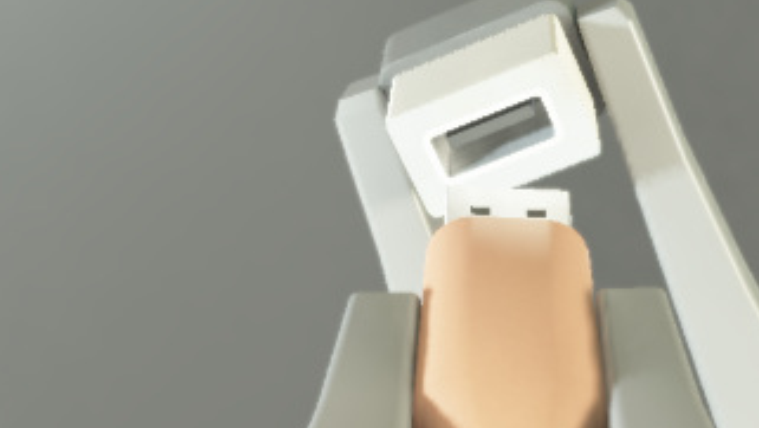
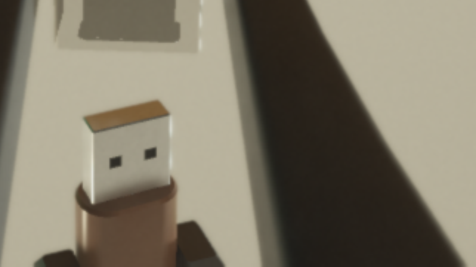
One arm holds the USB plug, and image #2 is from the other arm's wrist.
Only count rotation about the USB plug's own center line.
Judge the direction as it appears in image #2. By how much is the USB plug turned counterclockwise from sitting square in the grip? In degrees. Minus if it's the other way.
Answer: 4
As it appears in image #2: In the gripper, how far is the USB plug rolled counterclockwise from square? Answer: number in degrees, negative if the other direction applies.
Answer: 4
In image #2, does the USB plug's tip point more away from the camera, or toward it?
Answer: Toward
